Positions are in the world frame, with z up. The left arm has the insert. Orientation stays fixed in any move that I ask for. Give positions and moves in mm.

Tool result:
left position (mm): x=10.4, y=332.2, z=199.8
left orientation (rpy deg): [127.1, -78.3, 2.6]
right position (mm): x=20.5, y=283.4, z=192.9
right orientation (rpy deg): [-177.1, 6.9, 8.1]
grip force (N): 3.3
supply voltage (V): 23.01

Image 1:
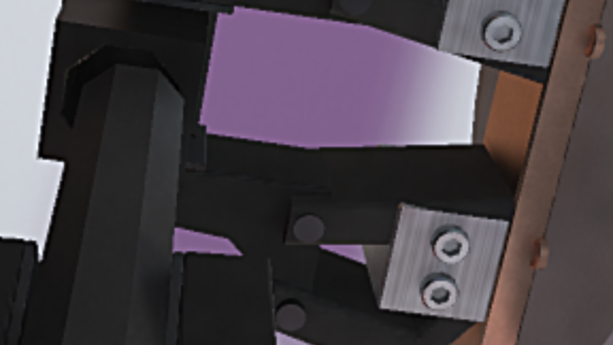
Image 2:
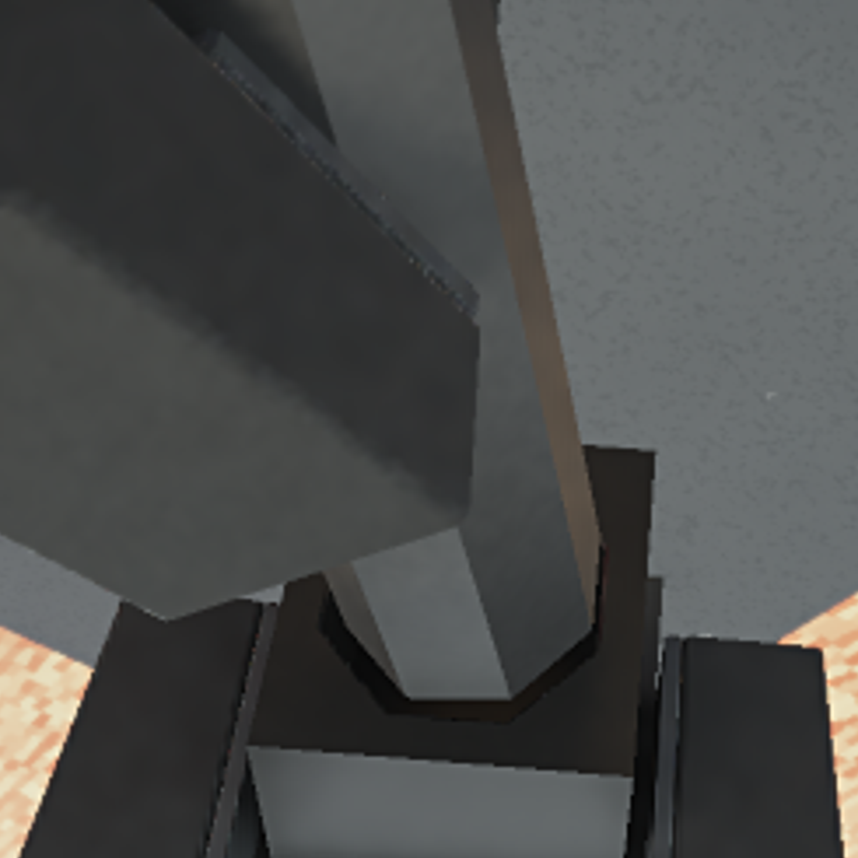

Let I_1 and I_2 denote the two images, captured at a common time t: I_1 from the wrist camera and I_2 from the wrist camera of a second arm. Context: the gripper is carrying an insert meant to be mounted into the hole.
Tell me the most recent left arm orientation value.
[127.1, -78.3, 2.6]
